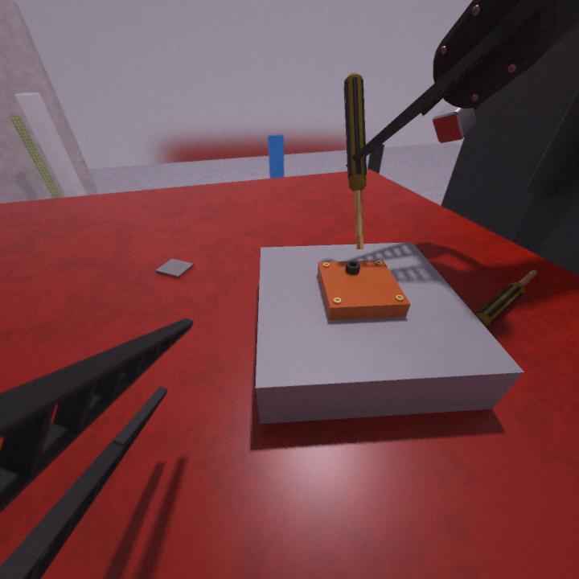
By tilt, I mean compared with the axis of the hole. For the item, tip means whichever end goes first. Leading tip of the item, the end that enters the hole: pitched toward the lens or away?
Toward the lens
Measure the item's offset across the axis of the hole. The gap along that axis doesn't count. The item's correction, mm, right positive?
-3.1 mm
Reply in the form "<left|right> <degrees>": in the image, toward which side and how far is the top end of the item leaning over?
left 12
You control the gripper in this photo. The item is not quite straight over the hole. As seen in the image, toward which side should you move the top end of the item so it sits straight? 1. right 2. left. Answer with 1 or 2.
1
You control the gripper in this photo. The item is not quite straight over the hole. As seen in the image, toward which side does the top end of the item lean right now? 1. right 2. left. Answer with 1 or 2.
2
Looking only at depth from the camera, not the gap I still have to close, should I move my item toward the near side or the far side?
Toward the near side.
